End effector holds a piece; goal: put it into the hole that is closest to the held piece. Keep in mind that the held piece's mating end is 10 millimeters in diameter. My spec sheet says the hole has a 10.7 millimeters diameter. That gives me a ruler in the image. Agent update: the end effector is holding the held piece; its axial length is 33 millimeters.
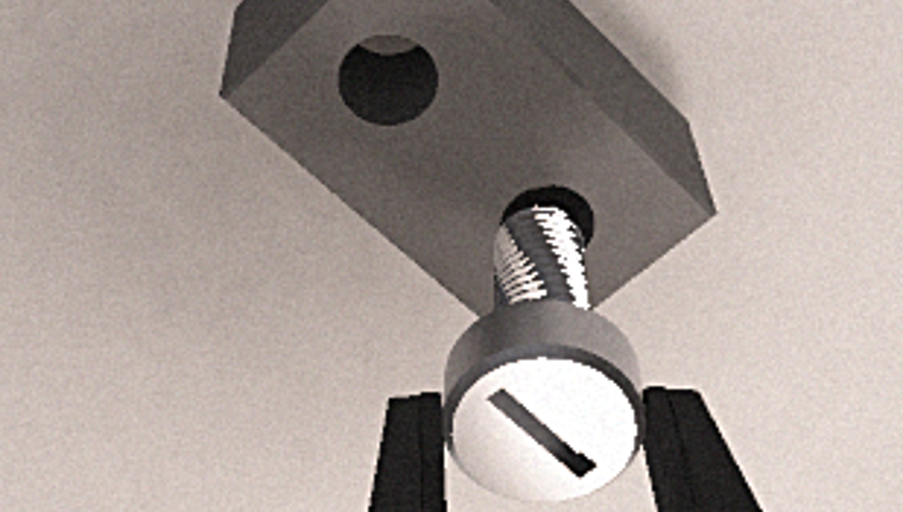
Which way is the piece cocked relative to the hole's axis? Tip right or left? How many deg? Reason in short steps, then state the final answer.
Tip at [538, 243]
30 mm back along its center line: [542, 412]
If it were straight, that would be at [562, 412]
The difference has a component of 19.3 px left
At about 10.62 px/mm, that's 19.3 / 10.62 = 1.8 mm
Its tail end leans asin(1.8 / 30) = 3° that way, so its tip points right
Answer: Right, 3 deg
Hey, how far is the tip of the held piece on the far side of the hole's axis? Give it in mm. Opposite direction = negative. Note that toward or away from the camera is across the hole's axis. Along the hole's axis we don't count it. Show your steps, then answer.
Tip at [538, 243], hole at [547, 226]
Gap along the axis ≈ 4.7 mm
Pushed straight in, it lands at [535, 221]
Its miss has a component of 7.0 px closer to the camera
Scale that way ≈ 7.62 px/mm
Offset = 7.0 / 7.62 = 0.9 mm
Answer: -0.9
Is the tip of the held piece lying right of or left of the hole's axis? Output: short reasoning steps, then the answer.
Tip at [538, 243], hole at [547, 226]
Gap along the axis ≈ 4.7 mm
Pushed straight in, it lands at [535, 221]
Its miss has a component of 11.1 px left
Scale that way ≈ 8.98 px/mm
Offset = 11.1 / 8.98 = 1.2 mm
Answer: Left
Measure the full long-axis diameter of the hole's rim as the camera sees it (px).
95 px
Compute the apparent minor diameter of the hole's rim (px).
80 px
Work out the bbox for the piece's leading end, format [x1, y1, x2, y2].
[495, 205, 582, 280]
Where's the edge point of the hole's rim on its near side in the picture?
[541, 185]
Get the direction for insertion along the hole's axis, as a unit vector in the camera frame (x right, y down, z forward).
[-0.01, -0.58, 0.82]
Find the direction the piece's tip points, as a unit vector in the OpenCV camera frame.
[0.05, -0.58, 0.82]
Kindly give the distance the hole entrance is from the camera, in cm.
18.5 cm
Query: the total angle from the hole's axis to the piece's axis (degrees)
4 deg
